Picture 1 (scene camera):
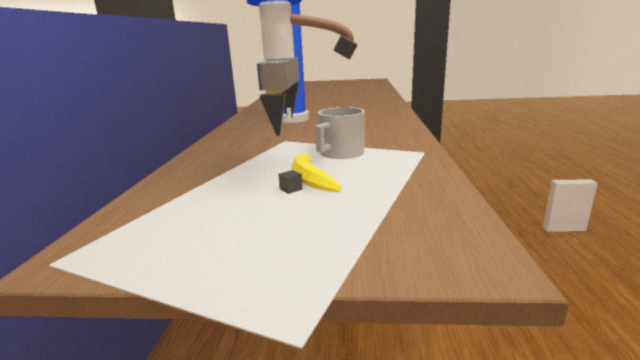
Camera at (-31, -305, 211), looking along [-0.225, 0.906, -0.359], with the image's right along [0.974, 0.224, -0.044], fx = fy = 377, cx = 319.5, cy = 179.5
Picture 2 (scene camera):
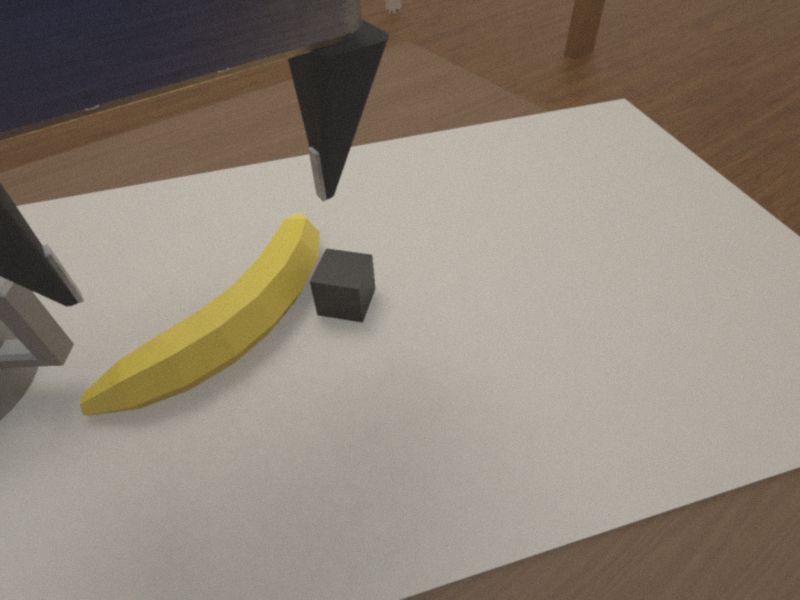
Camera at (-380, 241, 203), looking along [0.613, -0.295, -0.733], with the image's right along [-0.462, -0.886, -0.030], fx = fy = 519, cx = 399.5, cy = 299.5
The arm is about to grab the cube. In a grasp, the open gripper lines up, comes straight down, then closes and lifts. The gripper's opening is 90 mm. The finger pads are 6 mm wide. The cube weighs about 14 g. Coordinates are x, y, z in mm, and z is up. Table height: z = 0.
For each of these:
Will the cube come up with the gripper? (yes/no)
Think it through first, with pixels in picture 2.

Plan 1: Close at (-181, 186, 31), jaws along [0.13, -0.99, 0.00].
Open fingertips: (243, 277) and (398, 207)
Their height above the table: 31 mm
Way in: clear.
Between the pads: nothing. They close 6 mm short of it.
Answer: no
